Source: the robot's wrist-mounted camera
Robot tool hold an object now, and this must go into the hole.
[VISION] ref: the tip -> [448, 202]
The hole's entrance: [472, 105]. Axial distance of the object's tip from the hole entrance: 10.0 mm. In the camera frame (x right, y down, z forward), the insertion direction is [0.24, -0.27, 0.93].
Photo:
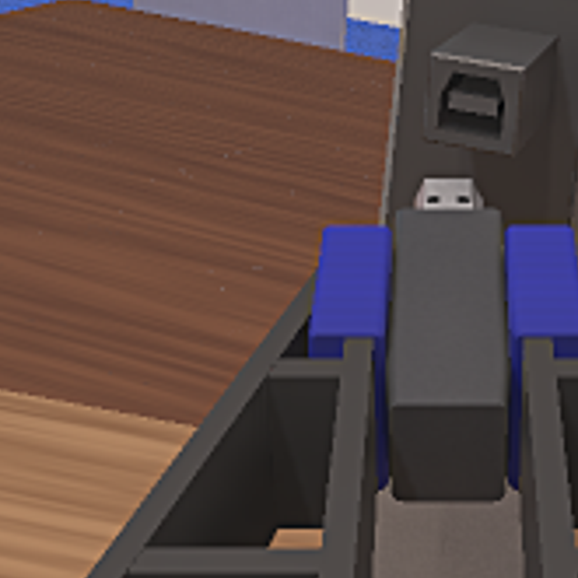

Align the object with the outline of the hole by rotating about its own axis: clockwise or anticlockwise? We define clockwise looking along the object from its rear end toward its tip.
Clockwise
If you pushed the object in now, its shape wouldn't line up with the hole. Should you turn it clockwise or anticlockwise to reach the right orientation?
Turn it clockwise.
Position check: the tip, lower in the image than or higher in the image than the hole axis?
Lower
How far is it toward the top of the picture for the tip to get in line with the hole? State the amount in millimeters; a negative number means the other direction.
10
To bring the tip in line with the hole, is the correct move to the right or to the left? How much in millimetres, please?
1 mm right
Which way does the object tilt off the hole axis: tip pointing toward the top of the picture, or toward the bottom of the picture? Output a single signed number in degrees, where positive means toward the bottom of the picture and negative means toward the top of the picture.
-13
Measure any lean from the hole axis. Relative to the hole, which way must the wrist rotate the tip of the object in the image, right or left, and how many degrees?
Right, 14 degrees
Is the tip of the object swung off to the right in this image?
No.
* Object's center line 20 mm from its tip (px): [448, 291]
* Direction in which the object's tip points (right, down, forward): [0.00, -0.49, 0.87]
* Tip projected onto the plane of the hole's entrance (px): [467, 181]
